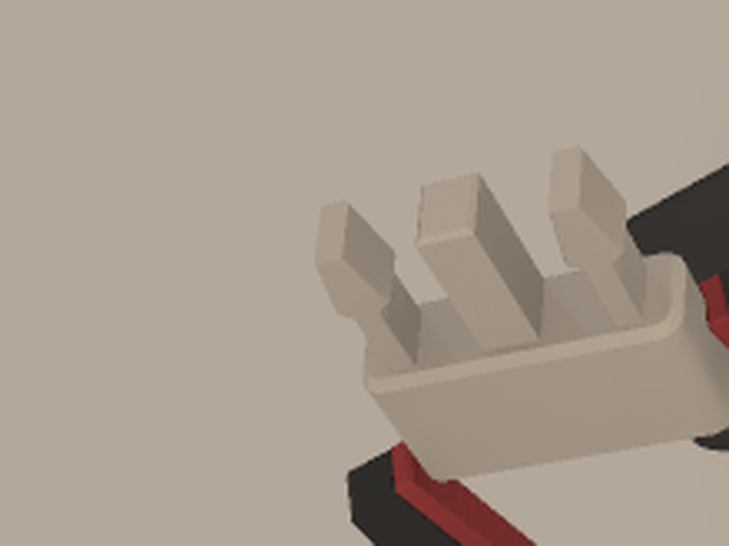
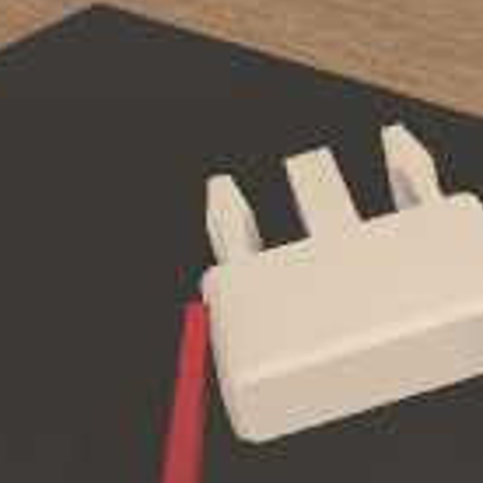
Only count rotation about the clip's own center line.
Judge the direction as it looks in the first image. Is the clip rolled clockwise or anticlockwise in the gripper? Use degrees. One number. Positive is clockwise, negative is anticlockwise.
12
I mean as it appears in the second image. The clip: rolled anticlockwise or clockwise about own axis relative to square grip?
anticlockwise
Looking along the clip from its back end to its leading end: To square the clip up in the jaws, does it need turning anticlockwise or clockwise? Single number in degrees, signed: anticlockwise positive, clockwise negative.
-12
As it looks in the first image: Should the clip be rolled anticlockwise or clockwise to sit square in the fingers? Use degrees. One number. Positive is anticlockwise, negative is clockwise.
12
